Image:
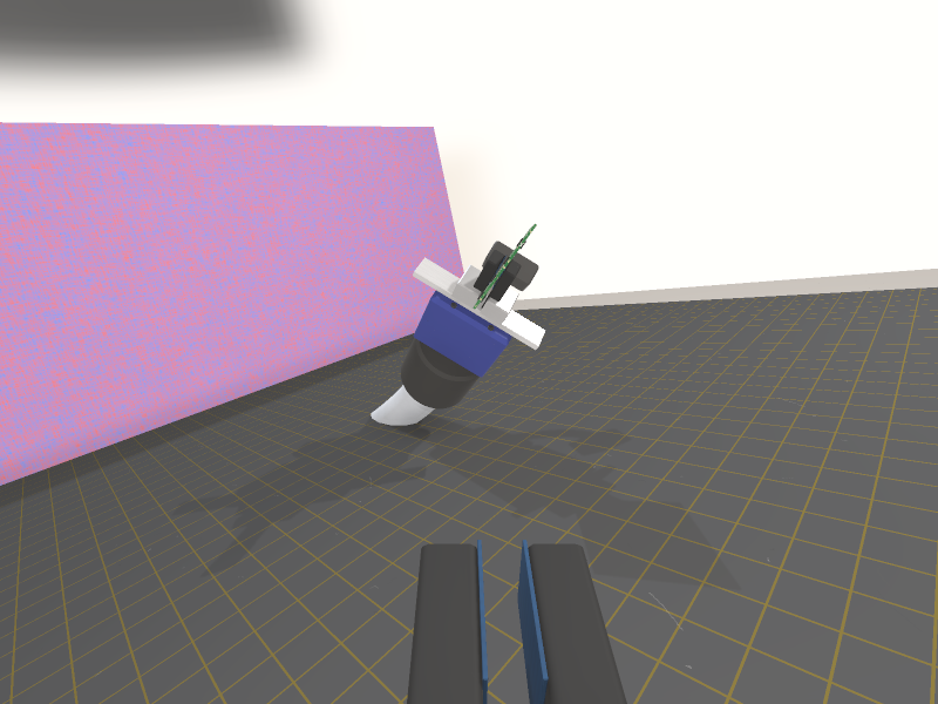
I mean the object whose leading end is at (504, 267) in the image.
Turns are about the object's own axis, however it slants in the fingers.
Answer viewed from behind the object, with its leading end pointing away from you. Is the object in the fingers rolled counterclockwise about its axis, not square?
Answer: yes
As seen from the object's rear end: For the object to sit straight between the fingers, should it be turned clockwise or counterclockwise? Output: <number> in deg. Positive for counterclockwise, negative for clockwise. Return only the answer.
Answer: -5.3
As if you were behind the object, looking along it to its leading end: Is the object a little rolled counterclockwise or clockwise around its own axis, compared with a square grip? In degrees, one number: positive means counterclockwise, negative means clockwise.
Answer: 5.3
